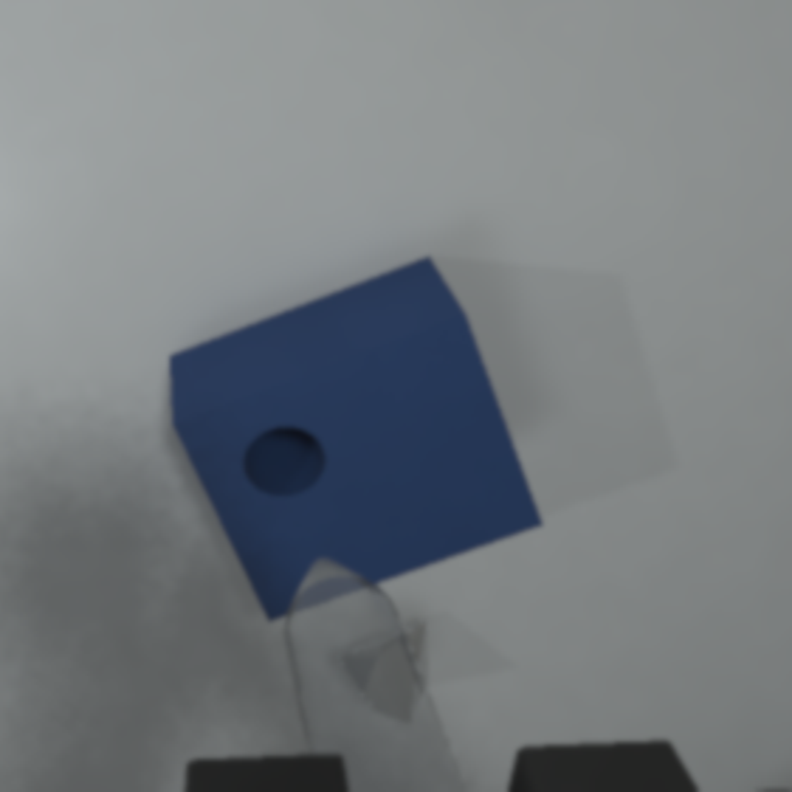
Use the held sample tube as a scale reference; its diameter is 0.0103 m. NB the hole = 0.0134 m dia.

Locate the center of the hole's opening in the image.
x=284, y=461

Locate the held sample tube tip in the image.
x=323, y=570

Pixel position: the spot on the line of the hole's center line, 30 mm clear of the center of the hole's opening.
x=314, y=602

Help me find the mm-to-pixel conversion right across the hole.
6.1

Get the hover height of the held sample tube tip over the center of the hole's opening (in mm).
58.8

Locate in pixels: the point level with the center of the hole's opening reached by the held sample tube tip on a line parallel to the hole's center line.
x=257, y=288

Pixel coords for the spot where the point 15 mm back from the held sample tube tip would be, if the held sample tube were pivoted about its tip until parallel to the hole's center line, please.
x=355, y=703

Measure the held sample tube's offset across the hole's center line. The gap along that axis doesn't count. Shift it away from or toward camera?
Away

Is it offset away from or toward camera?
Toward

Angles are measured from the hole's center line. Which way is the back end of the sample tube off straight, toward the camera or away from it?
Toward the camera, by 10°.

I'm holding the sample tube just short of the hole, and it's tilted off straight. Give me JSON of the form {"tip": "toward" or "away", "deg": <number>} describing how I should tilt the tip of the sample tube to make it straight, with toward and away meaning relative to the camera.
{"tip": "toward", "deg": 10}

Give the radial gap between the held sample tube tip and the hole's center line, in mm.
31.8
